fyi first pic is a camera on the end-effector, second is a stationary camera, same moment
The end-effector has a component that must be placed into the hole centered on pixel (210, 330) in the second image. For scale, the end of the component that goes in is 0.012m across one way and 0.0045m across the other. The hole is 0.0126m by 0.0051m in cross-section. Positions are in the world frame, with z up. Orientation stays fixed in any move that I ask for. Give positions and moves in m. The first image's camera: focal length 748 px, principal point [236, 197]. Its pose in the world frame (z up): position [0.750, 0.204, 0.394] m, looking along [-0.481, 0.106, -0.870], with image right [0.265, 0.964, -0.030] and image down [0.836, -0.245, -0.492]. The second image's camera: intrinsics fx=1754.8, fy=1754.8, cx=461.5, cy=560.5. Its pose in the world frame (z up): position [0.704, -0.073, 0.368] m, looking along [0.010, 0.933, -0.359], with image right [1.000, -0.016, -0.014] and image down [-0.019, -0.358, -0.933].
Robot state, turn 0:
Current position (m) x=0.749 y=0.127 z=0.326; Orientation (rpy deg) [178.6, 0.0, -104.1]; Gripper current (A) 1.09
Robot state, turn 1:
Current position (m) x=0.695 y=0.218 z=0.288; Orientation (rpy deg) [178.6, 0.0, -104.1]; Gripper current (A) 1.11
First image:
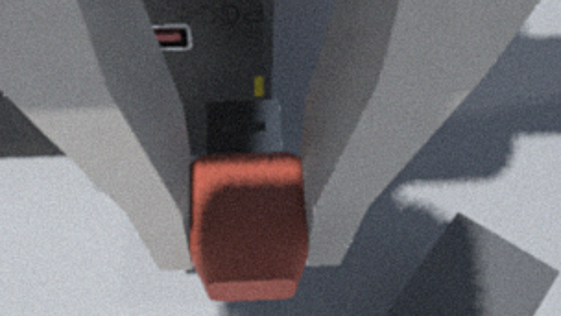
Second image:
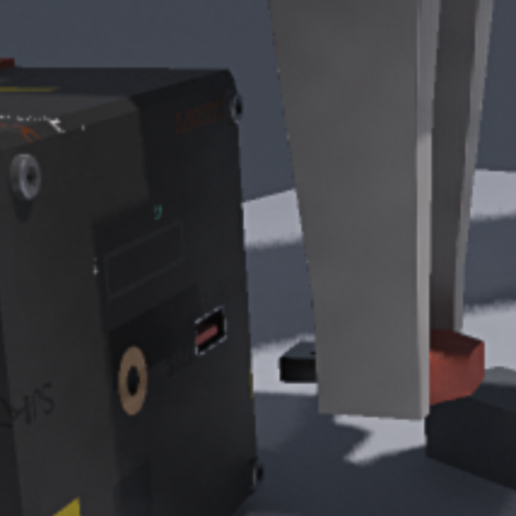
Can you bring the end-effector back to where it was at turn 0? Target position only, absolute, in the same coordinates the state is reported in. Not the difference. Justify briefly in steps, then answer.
Now at x=0.695 y=0.218 z=0.288
Move by x=0.054 y=-0.091 z=0.038
x: 0.695 + 0.054 = 0.749
y: 0.218 - 0.091 = 0.127
z: 0.288 + 0.038 = 0.326
Answer: x=0.749 y=0.127 z=0.326
